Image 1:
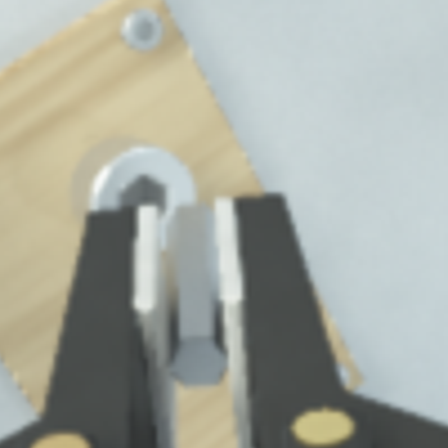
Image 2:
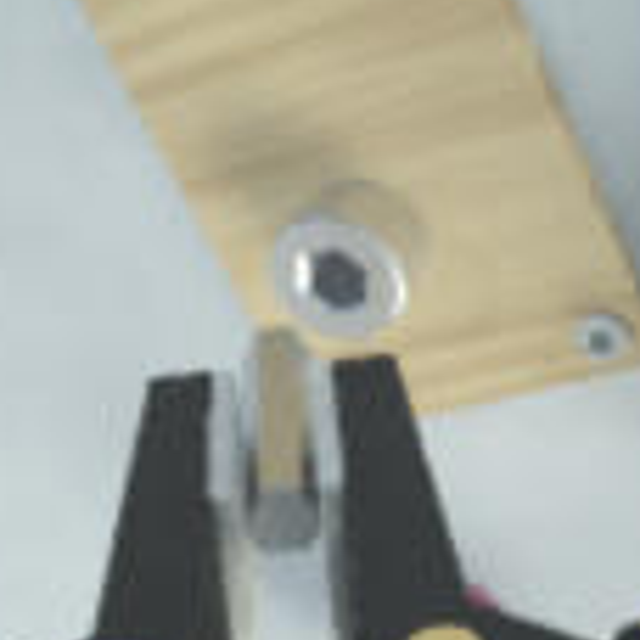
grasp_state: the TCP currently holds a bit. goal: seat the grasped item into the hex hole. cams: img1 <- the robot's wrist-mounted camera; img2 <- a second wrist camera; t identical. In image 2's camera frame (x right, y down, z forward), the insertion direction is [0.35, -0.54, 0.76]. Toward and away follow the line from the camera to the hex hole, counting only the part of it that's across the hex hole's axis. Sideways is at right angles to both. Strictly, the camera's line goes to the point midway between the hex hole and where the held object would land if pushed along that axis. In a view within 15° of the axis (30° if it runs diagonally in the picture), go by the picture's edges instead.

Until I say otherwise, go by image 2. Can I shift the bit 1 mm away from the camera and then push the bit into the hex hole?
Not yet. That move goes the wrong way. Tilt the bit's rear end 14.4° left and 21.0° away from the camera, pivoting on its tip. Twist it 21.4° counterclockwise, as seen from its rear end. Move the bit 1 mm toward the camera. Then slide it straight in.
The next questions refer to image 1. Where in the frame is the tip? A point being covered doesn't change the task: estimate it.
[193, 224]
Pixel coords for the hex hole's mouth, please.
[145, 203]
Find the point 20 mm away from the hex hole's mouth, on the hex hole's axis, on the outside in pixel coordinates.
[205, 236]
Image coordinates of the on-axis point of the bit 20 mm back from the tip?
[196, 296]
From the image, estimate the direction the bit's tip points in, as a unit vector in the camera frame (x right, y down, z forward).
[-0.05, -0.43, 0.90]
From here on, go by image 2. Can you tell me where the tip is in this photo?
[277, 353]
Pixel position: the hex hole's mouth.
[333, 282]
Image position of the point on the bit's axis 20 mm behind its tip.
[280, 440]
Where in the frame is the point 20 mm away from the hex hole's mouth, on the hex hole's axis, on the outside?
[263, 379]
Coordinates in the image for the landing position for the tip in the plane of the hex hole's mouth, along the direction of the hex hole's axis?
[328, 283]
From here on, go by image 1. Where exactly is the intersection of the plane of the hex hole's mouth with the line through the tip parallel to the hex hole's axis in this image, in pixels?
[149, 200]
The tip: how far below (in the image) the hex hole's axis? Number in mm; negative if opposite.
-1
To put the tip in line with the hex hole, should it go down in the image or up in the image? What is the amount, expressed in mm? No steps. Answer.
down, 1 mm
